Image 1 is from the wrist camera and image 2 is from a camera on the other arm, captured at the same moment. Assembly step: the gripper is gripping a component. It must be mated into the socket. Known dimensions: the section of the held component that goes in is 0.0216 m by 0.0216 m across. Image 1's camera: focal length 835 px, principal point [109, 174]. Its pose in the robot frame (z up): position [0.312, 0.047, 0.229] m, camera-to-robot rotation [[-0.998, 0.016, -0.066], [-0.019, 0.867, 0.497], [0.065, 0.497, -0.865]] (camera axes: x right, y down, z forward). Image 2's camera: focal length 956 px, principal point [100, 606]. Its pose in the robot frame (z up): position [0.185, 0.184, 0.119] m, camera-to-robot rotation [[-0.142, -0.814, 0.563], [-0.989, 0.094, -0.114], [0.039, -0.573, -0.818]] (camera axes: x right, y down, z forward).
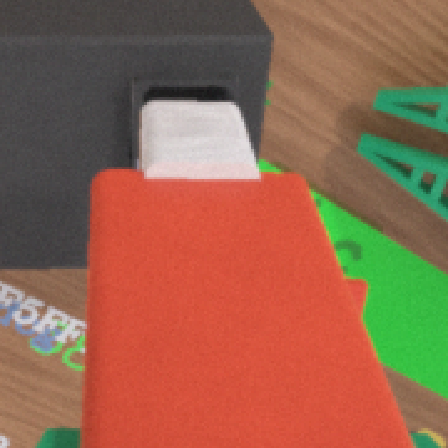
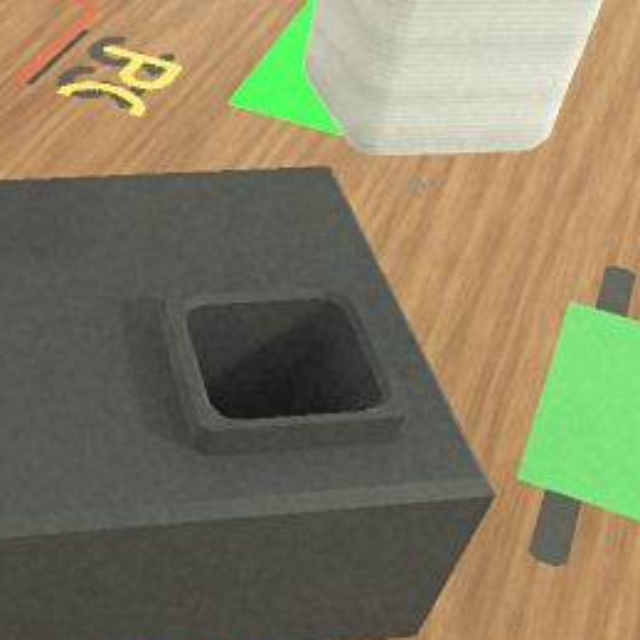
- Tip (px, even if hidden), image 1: [187, 143]
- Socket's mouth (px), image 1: [184, 127]
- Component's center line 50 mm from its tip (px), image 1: [211, 278]
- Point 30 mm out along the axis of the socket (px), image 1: [203, 186]
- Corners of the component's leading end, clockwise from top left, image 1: [143, 100], [238, 102], [229, 184], [139, 183]
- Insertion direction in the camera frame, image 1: [-0.07, -0.50, 0.87]
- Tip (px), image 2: [418, 107]
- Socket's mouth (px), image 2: [282, 349]
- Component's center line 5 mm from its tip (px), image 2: [432, 58]
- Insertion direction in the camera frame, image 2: [-0.04, 0.57, 0.82]
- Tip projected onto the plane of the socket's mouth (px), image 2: [350, 324]
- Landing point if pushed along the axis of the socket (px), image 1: [171, 90]
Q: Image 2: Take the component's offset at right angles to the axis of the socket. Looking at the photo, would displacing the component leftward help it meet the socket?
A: Yes
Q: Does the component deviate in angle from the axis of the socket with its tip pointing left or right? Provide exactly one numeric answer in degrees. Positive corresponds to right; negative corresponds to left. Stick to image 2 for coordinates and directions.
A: +1
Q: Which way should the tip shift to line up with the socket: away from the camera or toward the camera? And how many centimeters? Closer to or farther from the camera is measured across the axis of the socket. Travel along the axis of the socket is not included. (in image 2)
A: Toward, 0.82 cm
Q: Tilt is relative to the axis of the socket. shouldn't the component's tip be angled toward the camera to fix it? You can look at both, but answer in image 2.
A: no
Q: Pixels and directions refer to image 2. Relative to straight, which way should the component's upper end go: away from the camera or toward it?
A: Its upper end should go toward the camera.
